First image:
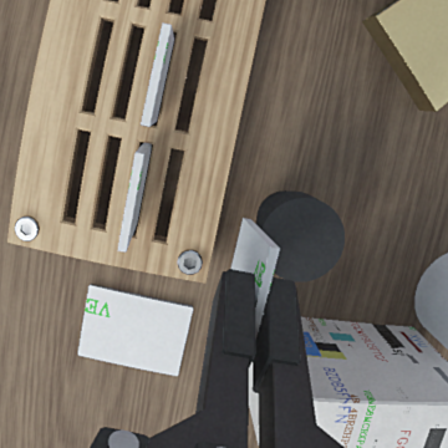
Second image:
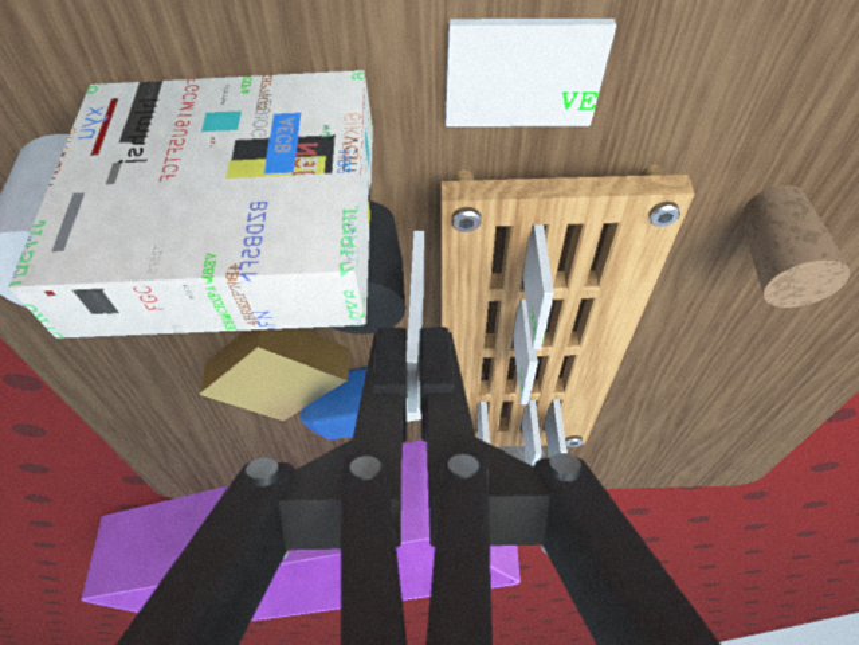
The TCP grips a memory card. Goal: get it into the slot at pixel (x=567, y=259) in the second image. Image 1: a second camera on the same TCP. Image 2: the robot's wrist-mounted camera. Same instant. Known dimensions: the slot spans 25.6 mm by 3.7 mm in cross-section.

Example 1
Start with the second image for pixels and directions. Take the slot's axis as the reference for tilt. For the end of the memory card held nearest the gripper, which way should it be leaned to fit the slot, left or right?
right
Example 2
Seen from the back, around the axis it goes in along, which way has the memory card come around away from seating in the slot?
Clockwise
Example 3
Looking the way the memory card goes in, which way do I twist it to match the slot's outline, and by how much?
Counterclockwise, 2°
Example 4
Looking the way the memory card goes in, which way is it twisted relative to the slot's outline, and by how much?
Clockwise, 2°
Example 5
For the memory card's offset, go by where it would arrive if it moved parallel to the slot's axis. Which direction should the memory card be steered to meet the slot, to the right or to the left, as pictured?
It should be steered to the right.
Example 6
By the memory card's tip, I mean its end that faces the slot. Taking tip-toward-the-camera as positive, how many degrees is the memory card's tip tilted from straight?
2 degrees
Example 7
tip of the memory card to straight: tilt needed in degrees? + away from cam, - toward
+2°
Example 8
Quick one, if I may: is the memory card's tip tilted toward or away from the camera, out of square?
Toward
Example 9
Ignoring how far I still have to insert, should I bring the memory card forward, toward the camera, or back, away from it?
I should bring it back.
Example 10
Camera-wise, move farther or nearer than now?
Farther
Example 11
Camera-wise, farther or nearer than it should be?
Nearer
